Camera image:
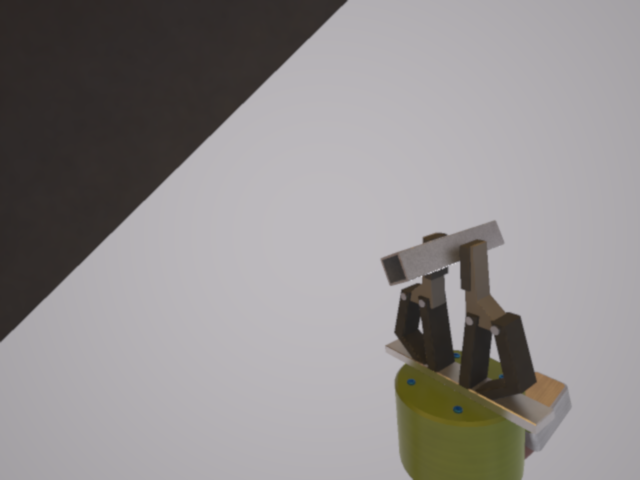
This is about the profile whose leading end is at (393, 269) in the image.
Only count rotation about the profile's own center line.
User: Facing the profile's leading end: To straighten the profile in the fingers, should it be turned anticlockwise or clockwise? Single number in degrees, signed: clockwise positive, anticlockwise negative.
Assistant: +25
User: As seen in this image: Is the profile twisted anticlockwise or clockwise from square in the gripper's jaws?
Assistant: anticlockwise
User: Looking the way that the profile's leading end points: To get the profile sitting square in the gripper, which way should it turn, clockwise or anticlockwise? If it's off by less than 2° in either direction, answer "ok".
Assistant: anticlockwise
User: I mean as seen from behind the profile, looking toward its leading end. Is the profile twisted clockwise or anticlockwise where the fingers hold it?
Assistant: clockwise
